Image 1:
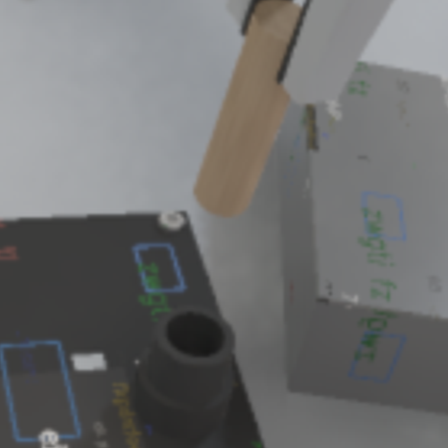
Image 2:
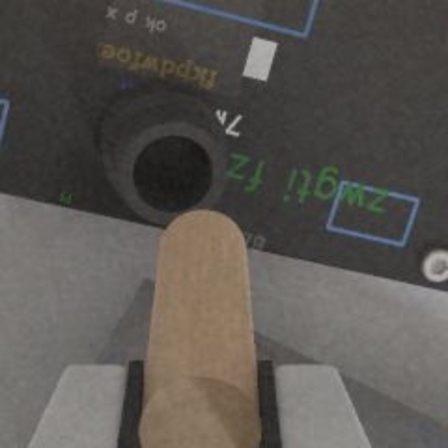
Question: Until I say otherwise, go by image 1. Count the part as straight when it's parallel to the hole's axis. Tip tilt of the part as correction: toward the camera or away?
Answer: As correction, the tip should be tilted 5° toward the camera.
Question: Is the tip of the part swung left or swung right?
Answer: It's swung left.
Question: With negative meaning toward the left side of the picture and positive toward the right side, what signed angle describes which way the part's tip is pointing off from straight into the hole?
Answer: -5°
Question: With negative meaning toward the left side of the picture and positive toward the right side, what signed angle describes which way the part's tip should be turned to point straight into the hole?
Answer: +5°
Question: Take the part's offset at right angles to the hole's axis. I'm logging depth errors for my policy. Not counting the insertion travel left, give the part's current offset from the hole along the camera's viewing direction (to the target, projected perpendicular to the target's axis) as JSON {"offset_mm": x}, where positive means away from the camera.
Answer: {"offset_mm": -1.3}
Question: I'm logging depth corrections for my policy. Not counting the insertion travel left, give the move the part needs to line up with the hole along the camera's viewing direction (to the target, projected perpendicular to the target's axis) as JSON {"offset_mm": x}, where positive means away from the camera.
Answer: {"offset_mm": 1.3}
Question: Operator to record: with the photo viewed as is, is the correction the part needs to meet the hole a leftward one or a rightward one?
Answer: Rightward
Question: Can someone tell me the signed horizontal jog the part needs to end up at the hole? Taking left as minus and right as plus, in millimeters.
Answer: +1.5 mm
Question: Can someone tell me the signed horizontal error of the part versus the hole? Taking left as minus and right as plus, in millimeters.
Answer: -1.5 mm
